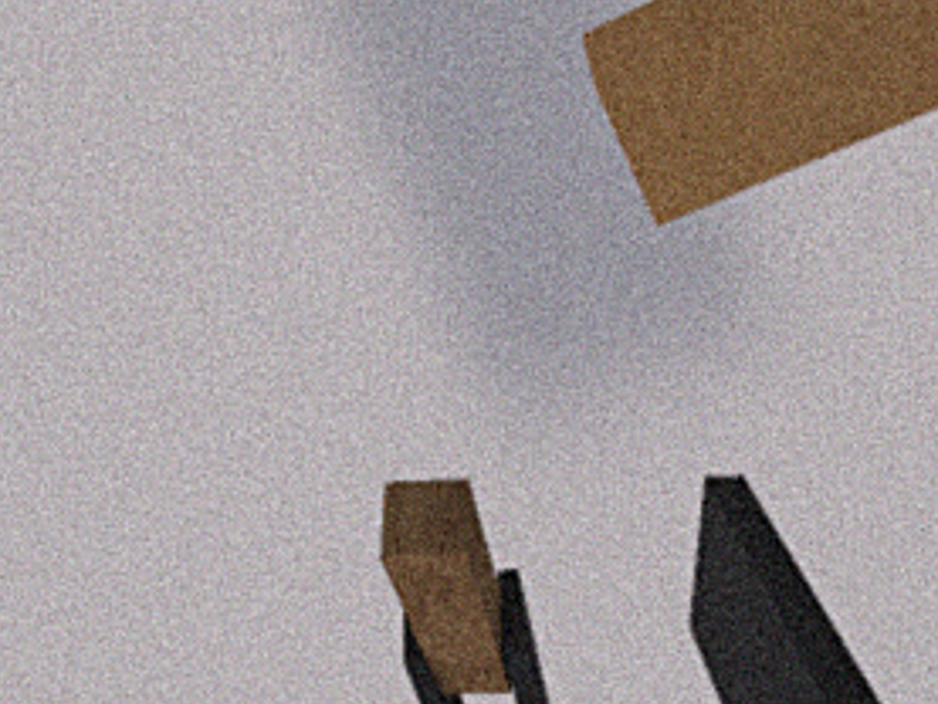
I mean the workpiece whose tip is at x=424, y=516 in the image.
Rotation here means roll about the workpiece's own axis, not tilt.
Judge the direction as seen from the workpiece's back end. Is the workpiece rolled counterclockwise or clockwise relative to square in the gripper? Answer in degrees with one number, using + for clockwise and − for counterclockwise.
-4.6

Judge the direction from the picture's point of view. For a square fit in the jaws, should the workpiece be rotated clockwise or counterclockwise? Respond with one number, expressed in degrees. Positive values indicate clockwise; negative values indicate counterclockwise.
-4.6

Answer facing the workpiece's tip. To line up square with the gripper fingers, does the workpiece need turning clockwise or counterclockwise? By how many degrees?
4.6° counterclockwise

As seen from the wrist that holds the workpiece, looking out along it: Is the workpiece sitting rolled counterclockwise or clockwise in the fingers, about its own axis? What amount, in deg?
4.6° counterclockwise
